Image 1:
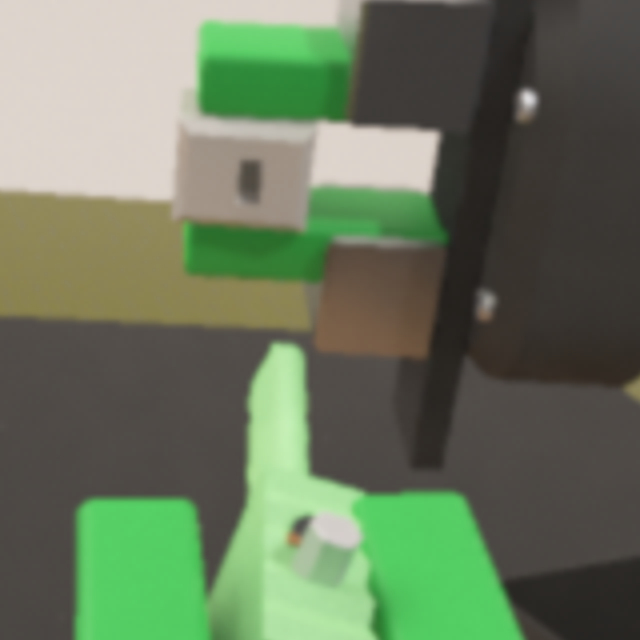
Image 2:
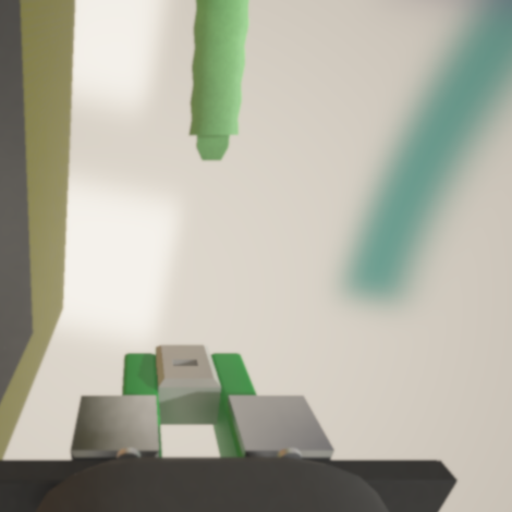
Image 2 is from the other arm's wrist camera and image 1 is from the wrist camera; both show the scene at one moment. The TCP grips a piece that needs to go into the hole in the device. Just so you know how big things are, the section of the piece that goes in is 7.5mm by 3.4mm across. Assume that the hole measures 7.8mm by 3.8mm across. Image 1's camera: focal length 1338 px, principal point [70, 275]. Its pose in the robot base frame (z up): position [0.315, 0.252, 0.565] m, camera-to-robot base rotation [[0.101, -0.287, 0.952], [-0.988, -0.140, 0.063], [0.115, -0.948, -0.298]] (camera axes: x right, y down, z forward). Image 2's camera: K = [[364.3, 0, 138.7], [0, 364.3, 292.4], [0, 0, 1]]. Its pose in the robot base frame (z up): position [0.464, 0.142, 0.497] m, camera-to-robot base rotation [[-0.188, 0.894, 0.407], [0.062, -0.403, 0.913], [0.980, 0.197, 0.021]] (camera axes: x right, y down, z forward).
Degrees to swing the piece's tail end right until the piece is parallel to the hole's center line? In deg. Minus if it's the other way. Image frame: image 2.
1

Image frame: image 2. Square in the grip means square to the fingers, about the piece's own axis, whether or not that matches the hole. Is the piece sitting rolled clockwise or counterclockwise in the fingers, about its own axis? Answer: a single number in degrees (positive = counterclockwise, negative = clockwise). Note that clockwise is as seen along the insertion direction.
-16

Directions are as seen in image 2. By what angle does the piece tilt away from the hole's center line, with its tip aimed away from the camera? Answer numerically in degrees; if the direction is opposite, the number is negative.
-1

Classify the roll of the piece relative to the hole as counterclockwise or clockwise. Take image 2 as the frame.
clockwise

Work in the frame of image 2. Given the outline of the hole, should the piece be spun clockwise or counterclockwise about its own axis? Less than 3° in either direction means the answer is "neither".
counterclockwise

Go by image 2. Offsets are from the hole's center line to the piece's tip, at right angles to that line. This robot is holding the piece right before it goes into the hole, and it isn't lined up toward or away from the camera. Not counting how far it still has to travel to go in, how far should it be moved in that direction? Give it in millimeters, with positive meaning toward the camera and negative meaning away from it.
-3 mm

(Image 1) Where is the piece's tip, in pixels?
[277, 361]

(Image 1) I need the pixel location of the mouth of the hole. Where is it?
[250, 182]

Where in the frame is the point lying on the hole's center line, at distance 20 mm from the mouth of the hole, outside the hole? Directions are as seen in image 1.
[249, 236]

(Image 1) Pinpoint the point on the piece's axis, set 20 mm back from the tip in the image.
[277, 459]

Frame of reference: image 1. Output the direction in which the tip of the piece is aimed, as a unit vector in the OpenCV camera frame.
[0.13, -0.47, 0.87]

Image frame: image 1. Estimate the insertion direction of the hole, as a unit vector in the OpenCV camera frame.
[0.12, -0.46, 0.88]

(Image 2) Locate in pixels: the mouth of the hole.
[185, 362]

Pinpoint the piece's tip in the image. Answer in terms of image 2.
[211, 160]

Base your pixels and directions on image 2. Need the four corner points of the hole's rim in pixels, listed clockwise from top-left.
[172, 359], [196, 359], [198, 366], [173, 366]

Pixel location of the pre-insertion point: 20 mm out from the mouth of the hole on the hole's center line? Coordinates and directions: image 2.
[188, 305]

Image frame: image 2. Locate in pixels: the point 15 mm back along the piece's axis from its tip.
[216, 89]

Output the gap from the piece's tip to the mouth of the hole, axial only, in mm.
60

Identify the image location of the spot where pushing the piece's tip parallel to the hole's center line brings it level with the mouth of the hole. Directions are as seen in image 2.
[195, 368]

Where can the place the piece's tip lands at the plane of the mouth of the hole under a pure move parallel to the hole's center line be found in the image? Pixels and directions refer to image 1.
[271, 167]

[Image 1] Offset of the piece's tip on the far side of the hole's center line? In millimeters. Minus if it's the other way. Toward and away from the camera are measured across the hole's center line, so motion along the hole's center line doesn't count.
-3

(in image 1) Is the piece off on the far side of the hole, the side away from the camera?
No
